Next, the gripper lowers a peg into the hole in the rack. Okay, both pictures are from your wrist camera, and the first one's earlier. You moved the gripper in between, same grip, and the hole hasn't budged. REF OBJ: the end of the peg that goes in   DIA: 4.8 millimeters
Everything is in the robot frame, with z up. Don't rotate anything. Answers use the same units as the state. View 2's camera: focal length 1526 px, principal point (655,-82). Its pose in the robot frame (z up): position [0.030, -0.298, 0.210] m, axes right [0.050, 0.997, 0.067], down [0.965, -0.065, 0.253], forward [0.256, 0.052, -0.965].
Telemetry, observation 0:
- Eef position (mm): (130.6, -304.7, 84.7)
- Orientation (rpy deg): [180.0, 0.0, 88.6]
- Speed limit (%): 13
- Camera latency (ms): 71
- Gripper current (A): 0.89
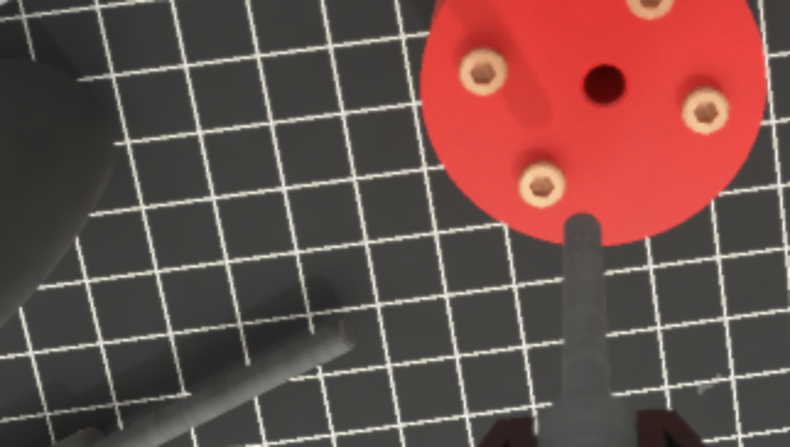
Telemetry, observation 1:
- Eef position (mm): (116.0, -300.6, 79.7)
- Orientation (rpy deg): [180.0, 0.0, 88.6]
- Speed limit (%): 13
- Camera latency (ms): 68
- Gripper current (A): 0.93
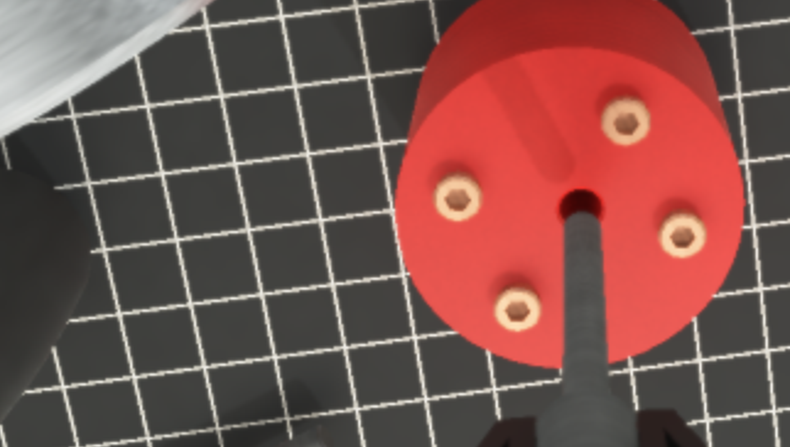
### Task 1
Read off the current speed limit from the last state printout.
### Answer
13%
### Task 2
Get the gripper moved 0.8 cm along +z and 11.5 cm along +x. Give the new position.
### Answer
(231.0, -300.6, 87.7)
